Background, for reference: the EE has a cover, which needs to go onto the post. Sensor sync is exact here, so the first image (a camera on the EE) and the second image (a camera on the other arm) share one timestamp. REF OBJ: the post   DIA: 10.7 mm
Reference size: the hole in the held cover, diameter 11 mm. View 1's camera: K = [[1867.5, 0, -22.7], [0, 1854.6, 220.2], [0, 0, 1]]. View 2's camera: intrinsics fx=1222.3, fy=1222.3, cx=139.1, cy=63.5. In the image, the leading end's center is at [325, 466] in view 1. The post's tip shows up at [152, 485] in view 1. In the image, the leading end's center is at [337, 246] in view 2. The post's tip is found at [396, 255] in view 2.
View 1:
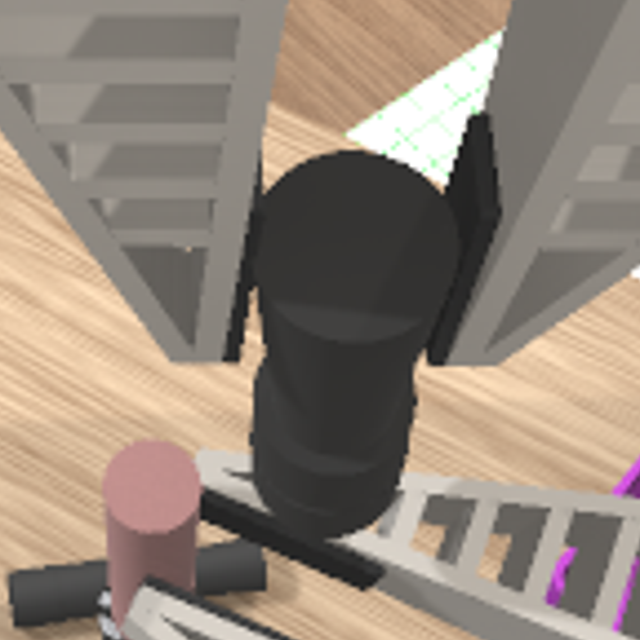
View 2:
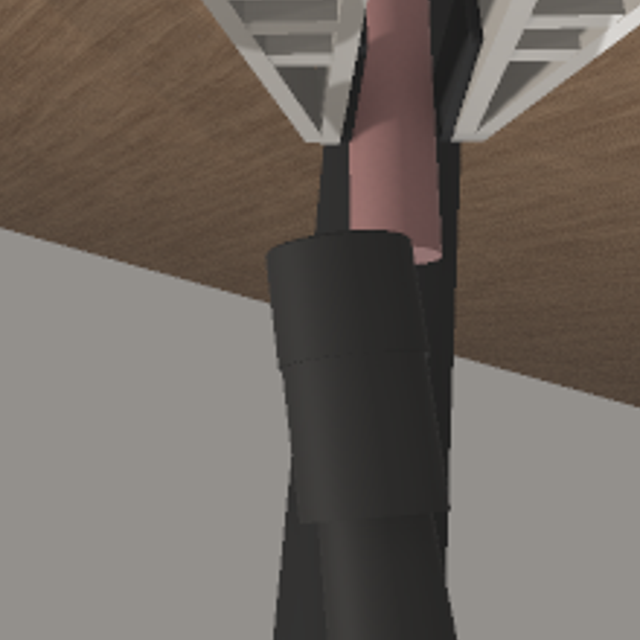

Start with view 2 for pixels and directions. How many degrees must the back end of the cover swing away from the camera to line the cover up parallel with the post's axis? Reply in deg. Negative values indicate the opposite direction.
-1.4

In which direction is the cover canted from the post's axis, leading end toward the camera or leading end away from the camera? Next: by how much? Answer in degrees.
Toward, 1.4°

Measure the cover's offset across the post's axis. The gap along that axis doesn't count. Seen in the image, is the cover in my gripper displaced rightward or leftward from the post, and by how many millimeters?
Leftward, 6.6 mm

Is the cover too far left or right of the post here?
left

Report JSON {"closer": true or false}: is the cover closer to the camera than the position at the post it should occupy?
{"closer": true}

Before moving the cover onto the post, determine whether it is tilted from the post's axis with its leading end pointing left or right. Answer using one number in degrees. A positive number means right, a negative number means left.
-6.4

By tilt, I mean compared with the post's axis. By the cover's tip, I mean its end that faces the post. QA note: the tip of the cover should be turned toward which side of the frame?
Right
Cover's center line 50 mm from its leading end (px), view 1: [343, 323]
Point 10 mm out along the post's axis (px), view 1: [152, 454]
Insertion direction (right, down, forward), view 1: [0.08, 0.45, 0.89]
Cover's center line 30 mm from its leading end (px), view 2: [378, 542]
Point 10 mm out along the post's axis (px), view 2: [399, 339]
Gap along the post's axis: 2.8 mm
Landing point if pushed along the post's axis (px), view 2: [336, 221]
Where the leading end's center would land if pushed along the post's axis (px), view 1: [323, 474]

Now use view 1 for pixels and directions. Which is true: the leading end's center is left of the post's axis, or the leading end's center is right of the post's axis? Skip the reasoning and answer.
Right

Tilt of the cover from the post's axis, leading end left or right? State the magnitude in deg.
Right, 2.4°

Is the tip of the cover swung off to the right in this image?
Yes.
